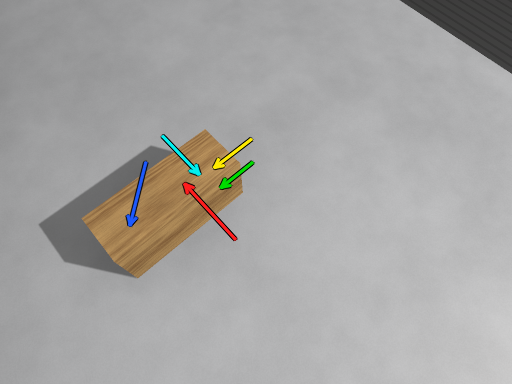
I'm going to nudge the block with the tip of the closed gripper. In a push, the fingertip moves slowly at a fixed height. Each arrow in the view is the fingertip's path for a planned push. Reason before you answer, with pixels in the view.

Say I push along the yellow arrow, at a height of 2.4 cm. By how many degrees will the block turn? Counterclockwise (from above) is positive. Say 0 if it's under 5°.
Center of mass: (171, 204)
Path: (251, 139) to (214, 167)
The line of the push goes through the center of mass.
That leaves almost no lever to turn it.
Answer: 0
